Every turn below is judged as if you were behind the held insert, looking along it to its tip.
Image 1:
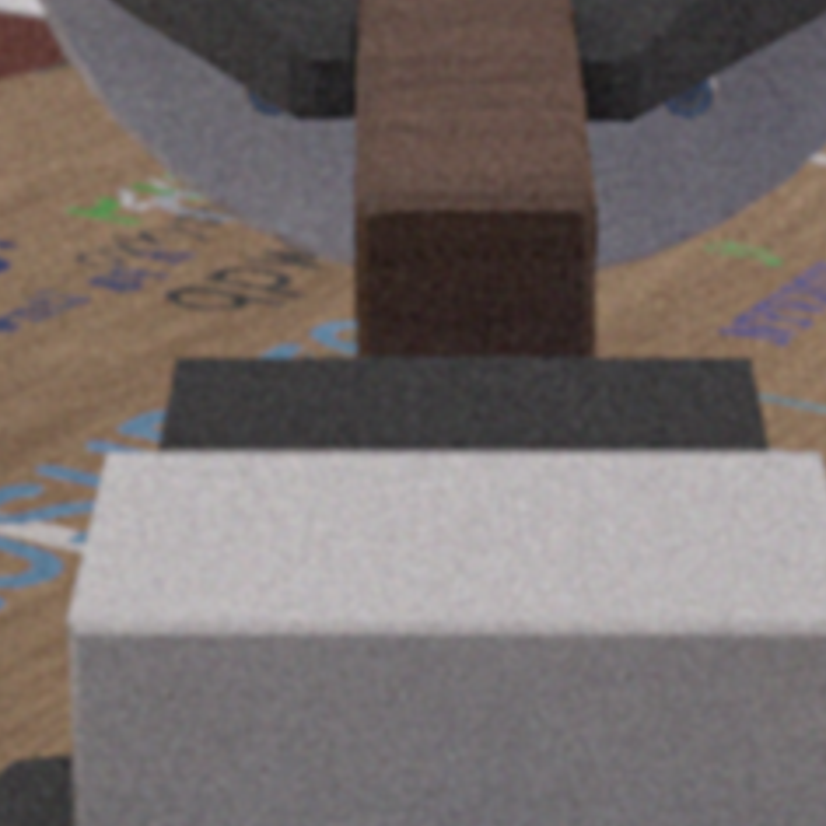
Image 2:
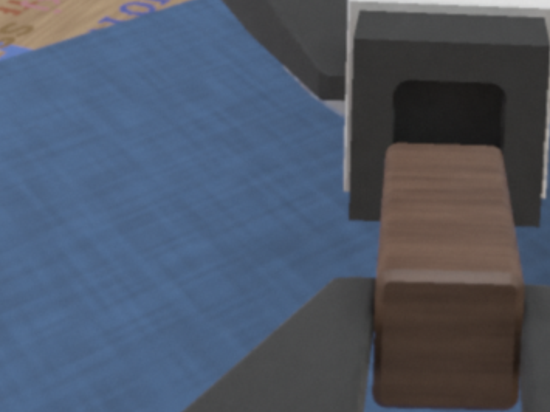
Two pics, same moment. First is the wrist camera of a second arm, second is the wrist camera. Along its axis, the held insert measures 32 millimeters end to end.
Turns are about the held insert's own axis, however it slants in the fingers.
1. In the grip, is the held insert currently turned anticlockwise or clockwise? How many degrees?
0 degrees
